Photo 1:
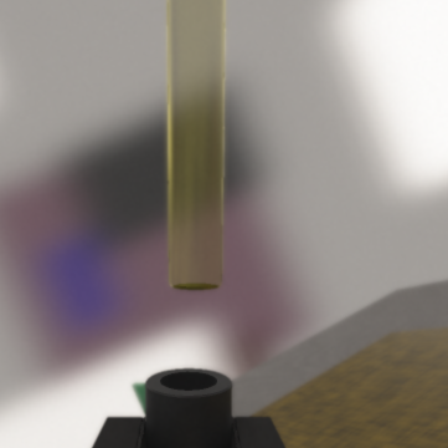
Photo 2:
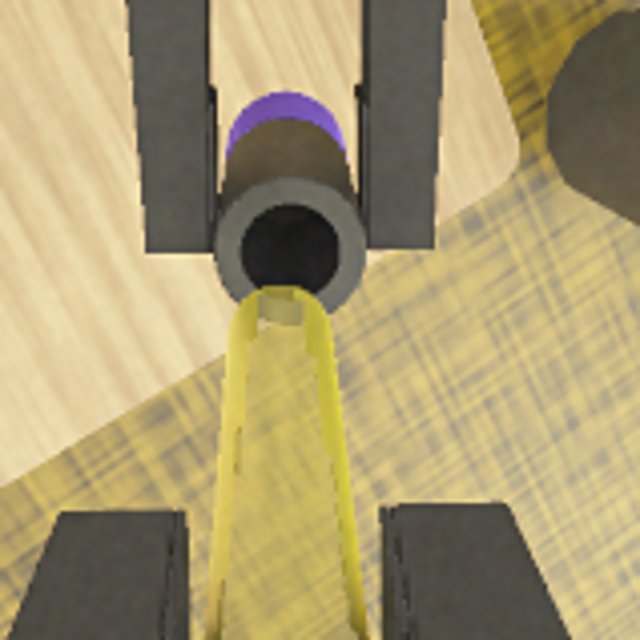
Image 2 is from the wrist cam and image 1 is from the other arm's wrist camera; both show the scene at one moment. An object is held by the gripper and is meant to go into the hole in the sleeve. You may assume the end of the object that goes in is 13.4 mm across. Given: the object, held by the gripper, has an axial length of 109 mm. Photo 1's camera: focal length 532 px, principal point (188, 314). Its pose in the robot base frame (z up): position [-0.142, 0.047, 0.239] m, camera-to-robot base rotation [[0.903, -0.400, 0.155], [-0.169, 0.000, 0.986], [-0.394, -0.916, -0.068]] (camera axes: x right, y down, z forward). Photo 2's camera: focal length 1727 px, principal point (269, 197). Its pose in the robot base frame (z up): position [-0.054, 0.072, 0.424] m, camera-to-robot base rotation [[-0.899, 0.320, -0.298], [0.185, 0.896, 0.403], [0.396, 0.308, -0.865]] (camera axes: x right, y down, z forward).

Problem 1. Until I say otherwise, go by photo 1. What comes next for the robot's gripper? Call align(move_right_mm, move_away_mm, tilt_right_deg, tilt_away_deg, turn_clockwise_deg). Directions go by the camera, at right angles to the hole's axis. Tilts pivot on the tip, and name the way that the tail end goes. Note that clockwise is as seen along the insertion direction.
align(-1.7, -4.9, 0, 0, 0)

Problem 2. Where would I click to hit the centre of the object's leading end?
(195, 286)

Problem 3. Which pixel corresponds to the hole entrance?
(188, 380)

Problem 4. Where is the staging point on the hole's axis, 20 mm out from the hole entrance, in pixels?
(188, 301)

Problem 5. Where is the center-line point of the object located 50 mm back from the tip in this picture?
(195, 72)

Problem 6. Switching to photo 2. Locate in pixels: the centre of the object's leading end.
(279, 332)

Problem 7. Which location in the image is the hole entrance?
(290, 252)

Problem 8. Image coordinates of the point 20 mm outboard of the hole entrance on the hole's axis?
(292, 290)

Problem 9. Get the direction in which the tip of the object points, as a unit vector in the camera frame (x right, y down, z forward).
[0.00, -0.21, 0.98]

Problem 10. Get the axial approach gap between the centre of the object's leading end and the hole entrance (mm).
23 mm

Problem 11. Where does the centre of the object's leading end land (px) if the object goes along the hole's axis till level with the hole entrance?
(278, 286)

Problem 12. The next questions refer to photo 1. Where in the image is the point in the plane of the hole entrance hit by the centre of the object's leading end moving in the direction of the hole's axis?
(195, 374)

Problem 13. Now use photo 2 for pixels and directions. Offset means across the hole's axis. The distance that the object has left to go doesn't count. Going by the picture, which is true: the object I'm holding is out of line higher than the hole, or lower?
lower

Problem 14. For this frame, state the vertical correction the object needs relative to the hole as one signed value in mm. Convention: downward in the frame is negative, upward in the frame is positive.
+5 mm
